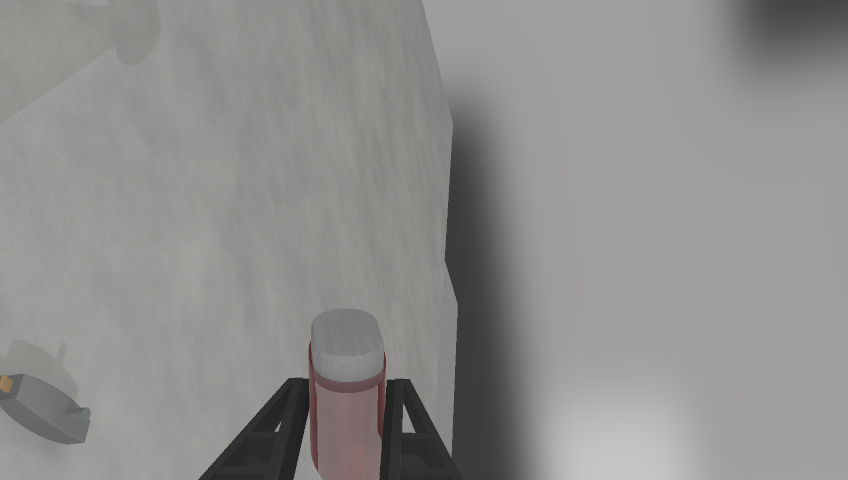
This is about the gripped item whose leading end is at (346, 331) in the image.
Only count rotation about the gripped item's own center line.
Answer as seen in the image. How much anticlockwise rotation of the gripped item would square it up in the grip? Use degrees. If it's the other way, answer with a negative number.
-11
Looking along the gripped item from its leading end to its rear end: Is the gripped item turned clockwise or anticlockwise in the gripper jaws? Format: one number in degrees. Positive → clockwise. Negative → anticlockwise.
-11
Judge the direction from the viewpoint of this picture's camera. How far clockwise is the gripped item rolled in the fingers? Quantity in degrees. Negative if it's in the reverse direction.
-11
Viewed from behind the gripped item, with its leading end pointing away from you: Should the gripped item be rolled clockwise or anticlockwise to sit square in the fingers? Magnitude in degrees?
Anticlockwise, 11°
